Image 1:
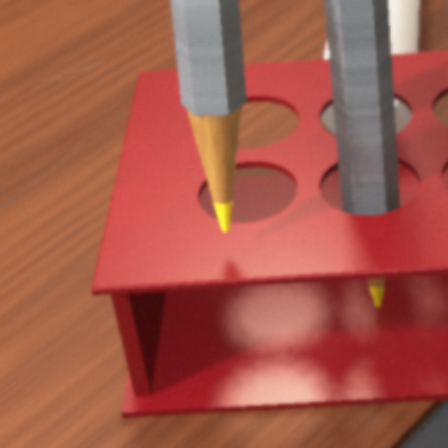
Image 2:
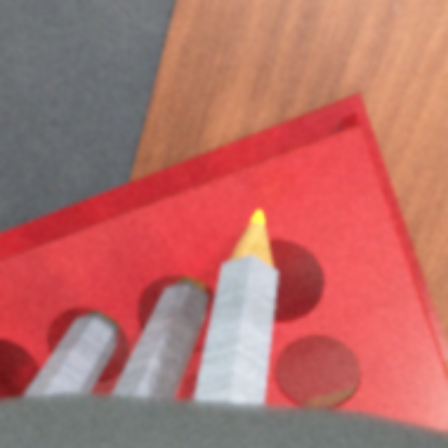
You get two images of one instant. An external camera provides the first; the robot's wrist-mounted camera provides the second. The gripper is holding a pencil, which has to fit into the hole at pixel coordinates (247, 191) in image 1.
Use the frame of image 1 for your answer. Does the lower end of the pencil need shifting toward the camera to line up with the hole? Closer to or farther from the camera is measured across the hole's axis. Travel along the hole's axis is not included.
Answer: No

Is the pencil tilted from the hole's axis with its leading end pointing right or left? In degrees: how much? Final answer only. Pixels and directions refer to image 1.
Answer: 3° left

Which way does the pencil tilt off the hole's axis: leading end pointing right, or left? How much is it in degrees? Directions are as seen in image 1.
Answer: 3° left

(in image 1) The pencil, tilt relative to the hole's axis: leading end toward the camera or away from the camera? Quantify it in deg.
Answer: 9° toward

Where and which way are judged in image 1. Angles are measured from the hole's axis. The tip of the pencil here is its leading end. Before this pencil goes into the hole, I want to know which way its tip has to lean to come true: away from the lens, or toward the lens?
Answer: Away from the lens
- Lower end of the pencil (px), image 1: (225, 230)
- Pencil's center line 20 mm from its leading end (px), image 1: (216, 122)
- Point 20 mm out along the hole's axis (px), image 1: (234, 99)
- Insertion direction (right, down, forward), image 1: [0.08, 0.83, 0.56]
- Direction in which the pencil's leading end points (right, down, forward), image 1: [0.05, 0.91, 0.42]
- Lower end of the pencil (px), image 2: (258, 213)
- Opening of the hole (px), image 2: (279, 282)
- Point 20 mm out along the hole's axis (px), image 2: (269, 326)
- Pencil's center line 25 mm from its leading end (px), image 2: (247, 286)
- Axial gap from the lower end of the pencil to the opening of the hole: 4.2 mm
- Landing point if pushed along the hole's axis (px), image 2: (261, 206)
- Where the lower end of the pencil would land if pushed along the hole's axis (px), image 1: (228, 249)
